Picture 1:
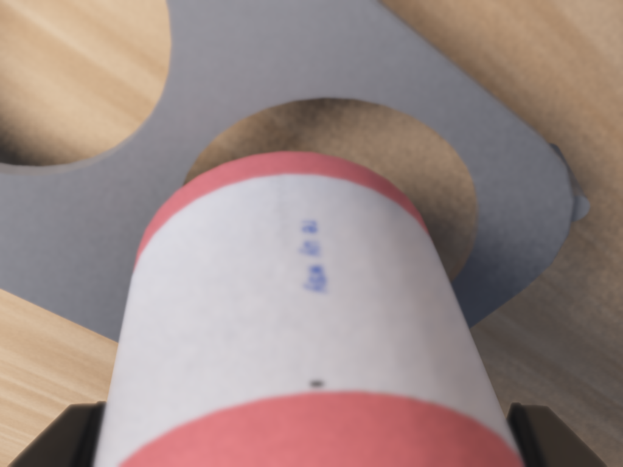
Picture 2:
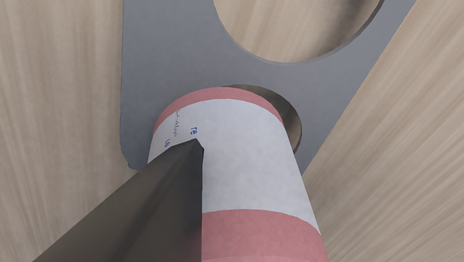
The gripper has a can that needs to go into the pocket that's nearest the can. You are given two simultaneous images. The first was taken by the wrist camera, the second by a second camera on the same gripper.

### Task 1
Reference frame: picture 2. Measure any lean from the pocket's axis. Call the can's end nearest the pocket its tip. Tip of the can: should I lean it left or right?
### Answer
Right.
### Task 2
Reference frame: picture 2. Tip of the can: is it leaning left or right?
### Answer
Left.
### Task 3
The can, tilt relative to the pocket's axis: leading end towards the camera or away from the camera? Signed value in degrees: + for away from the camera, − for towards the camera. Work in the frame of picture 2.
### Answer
-4
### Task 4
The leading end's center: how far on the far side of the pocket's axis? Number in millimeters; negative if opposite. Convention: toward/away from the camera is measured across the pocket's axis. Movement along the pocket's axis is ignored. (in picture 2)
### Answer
-3.7
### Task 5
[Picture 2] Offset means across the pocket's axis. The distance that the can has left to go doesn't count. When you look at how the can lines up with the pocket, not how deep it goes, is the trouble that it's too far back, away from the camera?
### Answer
No
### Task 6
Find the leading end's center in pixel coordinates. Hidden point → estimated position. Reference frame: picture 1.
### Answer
(286, 273)
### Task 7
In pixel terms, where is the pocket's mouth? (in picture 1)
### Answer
(327, 233)
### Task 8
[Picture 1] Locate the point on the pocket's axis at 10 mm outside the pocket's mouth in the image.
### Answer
(328, 278)
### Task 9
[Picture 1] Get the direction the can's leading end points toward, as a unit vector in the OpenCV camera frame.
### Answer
[-0.09, -0.59, 0.81]
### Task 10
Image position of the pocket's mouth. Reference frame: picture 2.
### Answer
(239, 138)
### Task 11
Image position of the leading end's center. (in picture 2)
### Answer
(219, 137)
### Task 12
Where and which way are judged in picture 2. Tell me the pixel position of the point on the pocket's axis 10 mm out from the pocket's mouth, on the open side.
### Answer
(240, 158)
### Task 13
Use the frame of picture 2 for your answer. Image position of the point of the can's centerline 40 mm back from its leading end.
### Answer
(228, 252)
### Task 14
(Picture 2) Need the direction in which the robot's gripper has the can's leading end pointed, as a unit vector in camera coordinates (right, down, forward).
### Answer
[-0.09, -0.68, 0.73]
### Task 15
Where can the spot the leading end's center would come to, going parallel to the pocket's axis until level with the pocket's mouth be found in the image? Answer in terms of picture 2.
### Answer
(219, 130)
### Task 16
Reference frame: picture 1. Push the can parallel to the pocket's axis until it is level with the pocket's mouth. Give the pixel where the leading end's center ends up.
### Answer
(287, 257)
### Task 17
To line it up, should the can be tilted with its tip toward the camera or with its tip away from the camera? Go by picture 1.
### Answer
Tilt it 3° with its tip toward the camera.
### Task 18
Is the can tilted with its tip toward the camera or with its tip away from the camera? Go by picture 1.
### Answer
It's tilted 3° with its tip away from the camera.
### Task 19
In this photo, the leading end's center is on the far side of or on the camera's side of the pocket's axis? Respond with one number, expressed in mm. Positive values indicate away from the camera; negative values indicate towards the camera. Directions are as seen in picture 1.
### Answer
5.1
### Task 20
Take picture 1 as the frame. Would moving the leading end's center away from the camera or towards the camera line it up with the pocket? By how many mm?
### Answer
Towards, 5.1 mm
